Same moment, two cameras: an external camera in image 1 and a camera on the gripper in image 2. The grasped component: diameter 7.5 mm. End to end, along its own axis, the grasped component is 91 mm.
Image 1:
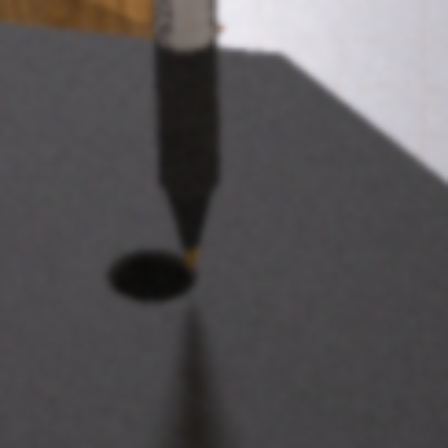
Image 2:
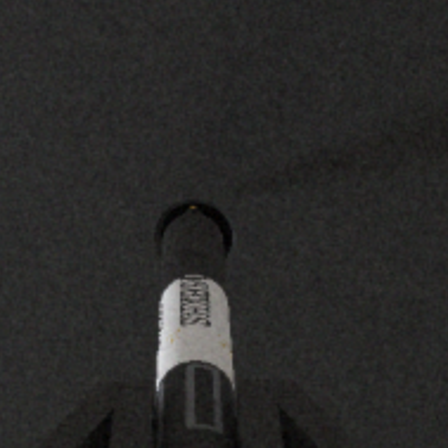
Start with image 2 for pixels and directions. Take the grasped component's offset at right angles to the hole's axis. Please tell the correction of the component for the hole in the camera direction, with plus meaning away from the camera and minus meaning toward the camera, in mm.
+5 mm
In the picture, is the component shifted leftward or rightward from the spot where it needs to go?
It's shifted leftward.
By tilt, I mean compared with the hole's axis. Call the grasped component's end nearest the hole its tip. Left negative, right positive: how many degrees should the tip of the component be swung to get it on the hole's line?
6°
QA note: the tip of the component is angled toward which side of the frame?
Left
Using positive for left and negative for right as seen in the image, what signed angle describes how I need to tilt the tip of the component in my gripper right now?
-6°
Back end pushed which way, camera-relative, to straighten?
Away from the camera.
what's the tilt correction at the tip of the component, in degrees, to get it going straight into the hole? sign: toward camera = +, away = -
+2°
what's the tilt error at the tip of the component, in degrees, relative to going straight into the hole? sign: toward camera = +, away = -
-2°
